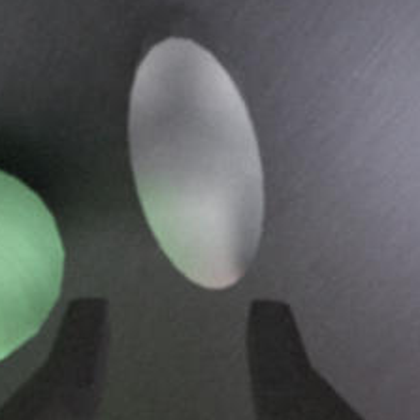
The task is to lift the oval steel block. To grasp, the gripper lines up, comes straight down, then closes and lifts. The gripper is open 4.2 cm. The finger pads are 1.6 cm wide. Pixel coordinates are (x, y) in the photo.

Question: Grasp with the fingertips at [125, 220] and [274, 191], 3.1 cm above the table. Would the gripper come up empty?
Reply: Yes.
